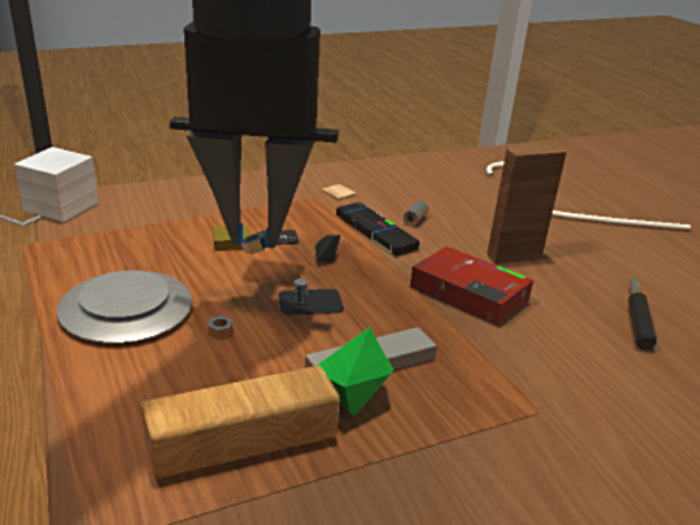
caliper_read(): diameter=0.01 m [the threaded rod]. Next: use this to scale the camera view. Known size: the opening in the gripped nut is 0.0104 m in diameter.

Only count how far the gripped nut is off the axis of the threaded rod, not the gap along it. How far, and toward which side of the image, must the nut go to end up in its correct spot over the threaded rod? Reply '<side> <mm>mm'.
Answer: right 32.7mm
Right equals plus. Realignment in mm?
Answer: 32.7 mm
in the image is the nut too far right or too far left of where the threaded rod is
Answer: too far left
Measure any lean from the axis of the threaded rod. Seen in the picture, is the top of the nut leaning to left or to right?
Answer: left
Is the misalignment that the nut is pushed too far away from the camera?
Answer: No
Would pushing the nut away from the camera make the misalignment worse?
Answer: No
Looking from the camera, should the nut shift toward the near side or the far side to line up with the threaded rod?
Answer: Far side
